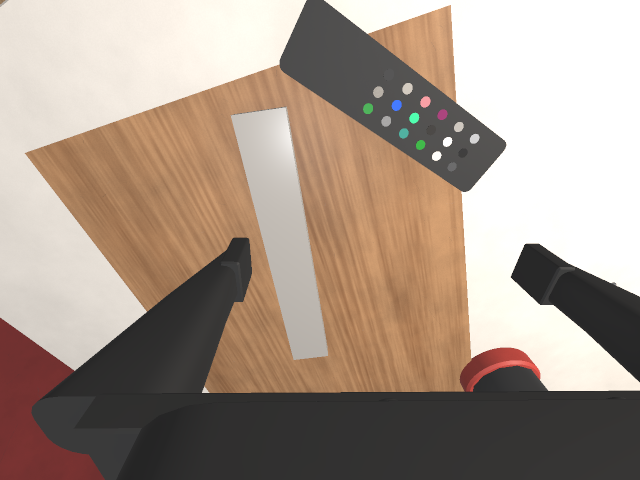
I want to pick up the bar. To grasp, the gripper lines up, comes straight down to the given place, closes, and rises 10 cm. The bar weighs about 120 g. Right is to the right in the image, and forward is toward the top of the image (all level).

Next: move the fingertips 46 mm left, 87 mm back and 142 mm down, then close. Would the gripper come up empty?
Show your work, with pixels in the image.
Open fingertips: (239, 258) and (343, 259)
Their height above the table: 7 mm
Way in: clear.
The fingers overlap it by 6 mm from their tips.
Width at the pads: 41 mm
Once gripped, the pads press on it about 10° from head-on.
Weight: about 120 g
Center of mass: (290, 259), 1 mm horizontally from the middle of where it's gripped
The pads can hold that.
Answer: No

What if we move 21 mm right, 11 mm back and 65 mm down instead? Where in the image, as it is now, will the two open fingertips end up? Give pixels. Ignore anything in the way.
(309, 213) and (473, 217)

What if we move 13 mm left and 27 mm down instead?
(231, 224) and (448, 229)
